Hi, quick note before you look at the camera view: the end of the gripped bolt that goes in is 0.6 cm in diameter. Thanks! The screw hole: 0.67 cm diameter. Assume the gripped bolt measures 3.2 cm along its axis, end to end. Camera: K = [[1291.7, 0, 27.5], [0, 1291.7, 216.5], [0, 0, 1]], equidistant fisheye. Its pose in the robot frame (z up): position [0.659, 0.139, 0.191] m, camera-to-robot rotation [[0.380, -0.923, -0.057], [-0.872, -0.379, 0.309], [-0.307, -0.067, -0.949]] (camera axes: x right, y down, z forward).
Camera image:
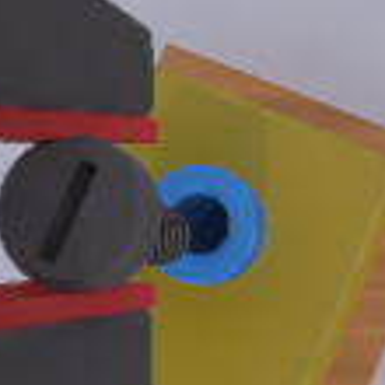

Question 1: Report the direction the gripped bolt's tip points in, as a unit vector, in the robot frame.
[0.00, 0.00, -1.00]
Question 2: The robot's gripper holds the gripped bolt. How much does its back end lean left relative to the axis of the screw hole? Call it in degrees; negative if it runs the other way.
0
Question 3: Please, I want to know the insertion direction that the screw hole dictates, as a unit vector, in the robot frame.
[0.00, 0.00, -1.00]
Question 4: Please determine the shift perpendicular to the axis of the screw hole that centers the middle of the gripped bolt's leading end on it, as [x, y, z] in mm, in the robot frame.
[2.2, -0.4, 0.0]
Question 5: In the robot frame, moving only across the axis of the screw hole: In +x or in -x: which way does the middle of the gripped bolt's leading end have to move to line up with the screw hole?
+x
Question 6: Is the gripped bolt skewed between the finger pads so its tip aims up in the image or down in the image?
Down
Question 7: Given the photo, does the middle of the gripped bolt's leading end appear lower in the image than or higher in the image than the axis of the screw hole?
Lower
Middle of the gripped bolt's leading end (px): (161, 235)
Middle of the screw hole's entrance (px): (197, 223)
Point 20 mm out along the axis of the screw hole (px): (157, 209)
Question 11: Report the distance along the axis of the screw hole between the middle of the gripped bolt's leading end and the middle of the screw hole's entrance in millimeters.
Unclear when looking along the axis: probably 3 to 18 mm. A look from the side would settle it.
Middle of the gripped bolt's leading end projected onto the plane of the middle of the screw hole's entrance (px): (185, 241)
